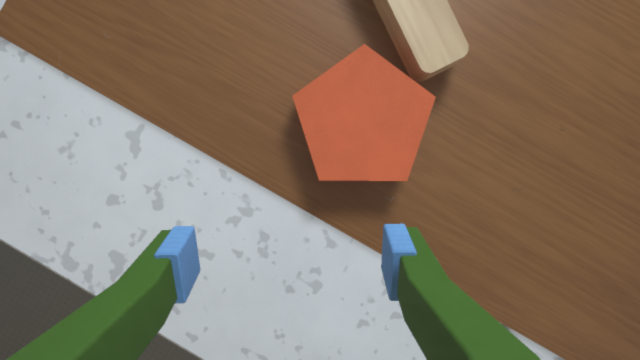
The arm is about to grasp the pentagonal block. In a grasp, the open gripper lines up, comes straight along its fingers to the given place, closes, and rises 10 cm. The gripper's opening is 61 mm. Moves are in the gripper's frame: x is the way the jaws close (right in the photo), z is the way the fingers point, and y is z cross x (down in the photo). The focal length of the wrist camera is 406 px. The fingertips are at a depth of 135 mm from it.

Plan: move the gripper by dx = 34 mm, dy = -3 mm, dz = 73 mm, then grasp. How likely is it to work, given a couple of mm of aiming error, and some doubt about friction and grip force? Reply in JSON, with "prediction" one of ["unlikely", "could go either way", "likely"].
{"prediction": "unlikely"}
